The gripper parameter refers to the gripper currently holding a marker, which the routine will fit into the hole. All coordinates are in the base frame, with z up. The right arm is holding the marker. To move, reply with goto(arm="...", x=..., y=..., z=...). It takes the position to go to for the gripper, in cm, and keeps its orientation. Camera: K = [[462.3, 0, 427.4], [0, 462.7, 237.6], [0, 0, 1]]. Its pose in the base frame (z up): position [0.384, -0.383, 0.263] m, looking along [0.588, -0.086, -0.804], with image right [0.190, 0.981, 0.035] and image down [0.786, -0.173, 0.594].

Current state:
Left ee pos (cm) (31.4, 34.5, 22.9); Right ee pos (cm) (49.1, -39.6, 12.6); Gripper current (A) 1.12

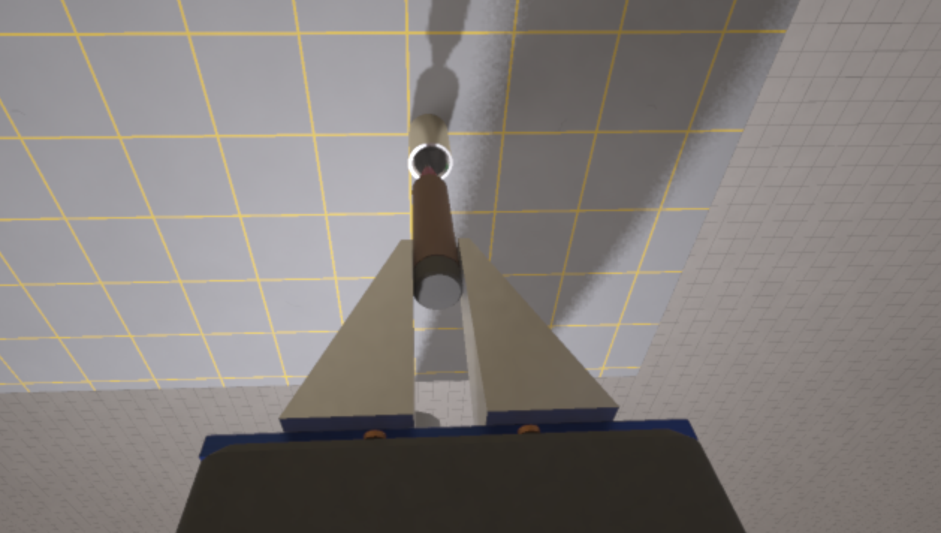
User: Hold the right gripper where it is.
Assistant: goto(arm="right", x=49.1, y=-39.6, z=12.6)
